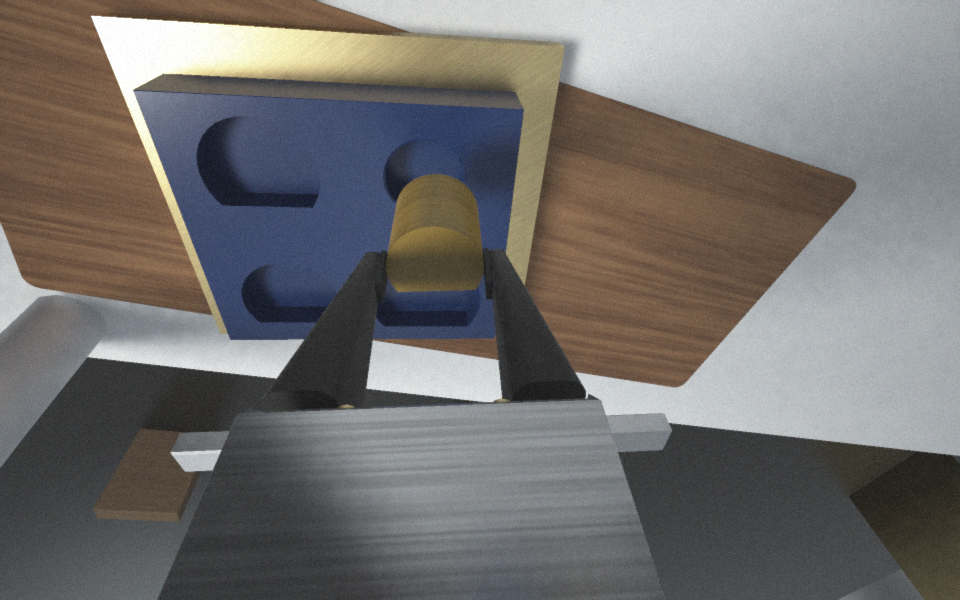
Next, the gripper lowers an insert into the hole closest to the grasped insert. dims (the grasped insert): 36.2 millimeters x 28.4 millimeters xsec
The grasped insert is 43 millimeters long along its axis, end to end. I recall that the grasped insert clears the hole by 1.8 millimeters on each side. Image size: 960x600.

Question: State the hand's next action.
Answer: Roll the insert 4° clockwise, as seen from its back end. Move the insert 5.8 mm left and 1.6 mm farther from the camera. Then guide it straight in.
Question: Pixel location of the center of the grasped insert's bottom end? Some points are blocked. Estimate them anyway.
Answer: (437, 212)
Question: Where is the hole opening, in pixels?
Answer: (425, 180)
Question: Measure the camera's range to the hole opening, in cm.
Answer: 23.7 cm
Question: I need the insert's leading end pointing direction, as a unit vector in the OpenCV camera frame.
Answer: [-0.06, -0.64, 0.77]
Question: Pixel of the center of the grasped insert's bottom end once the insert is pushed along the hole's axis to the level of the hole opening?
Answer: (436, 177)
